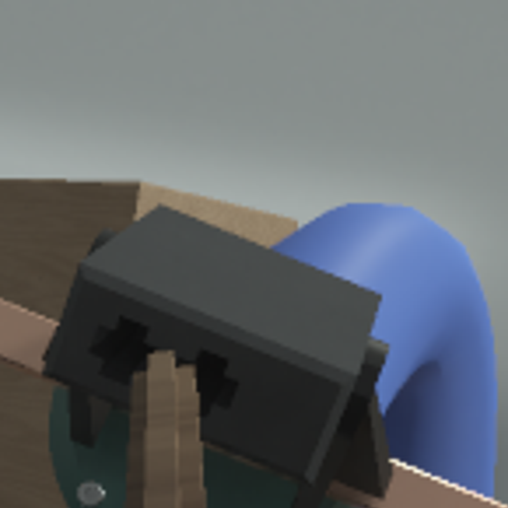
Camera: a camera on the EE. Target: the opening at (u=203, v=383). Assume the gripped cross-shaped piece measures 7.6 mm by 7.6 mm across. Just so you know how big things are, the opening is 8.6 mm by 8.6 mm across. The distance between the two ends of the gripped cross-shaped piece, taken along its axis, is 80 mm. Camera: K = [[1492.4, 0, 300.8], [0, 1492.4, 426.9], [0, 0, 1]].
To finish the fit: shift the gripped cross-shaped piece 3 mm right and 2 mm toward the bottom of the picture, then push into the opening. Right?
Not yet. Swing the gripped cross-shaped piece's back end 11.6 degrees left and 2.2 degrees toward the top of the picture, pivoting on its tip. Roll it 27.2 degrees clockwise, as seen from its back end. Then make that move, and push it straight in.
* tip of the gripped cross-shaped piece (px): (165, 381)
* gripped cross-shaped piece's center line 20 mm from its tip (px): (165, 434)
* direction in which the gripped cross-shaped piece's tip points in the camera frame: [-0.09, -0.33, 0.94]
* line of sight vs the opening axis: 18.5 degrees
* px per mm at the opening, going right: 7.6
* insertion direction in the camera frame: [0.11, -0.29, 0.95]
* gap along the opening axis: 8 mm
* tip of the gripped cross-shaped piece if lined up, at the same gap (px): (192, 399)
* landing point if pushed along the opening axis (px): (176, 365)
